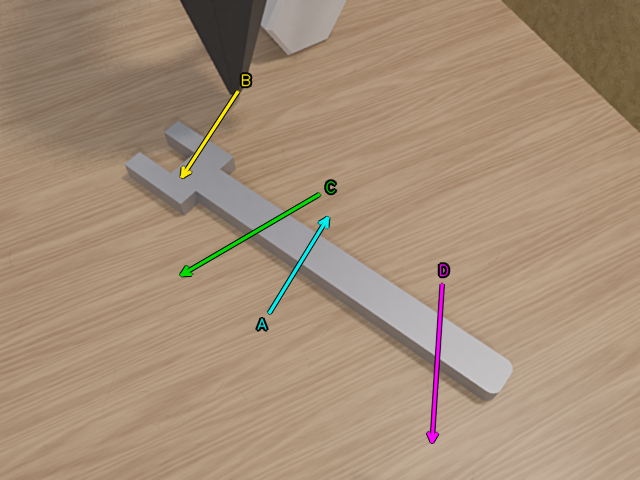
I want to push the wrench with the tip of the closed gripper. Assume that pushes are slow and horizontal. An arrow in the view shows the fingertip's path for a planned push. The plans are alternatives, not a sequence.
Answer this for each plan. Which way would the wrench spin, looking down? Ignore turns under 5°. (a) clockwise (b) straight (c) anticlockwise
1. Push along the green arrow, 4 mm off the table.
c
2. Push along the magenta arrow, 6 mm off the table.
a
